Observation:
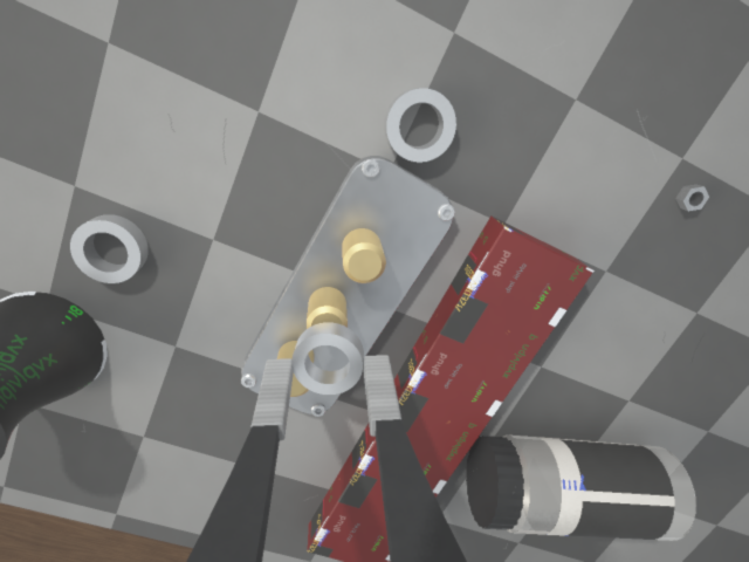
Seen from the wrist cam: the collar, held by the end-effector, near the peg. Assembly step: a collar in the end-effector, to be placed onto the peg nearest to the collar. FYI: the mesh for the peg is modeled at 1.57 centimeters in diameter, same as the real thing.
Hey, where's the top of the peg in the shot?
(327, 327)

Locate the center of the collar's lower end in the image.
(329, 352)

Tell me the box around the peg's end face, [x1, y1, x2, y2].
[311, 312, 342, 340]

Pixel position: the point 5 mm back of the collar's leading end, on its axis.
(328, 359)

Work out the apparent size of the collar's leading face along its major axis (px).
68 px

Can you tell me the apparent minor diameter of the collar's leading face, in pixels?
58 px

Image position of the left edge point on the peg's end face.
(310, 326)

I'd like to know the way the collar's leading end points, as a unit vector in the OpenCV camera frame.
[0.03, -0.38, 0.93]

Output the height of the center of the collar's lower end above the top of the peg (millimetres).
3.0 mm

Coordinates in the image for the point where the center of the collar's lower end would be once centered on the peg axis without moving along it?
(326, 330)

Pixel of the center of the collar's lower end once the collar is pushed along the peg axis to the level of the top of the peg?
(329, 348)

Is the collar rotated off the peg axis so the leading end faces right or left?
Right

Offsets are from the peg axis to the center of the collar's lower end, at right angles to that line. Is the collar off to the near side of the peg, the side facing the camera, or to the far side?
far

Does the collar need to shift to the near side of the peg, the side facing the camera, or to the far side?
near

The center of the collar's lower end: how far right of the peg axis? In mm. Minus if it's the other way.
1.2

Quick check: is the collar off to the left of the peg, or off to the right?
It's off to the right.
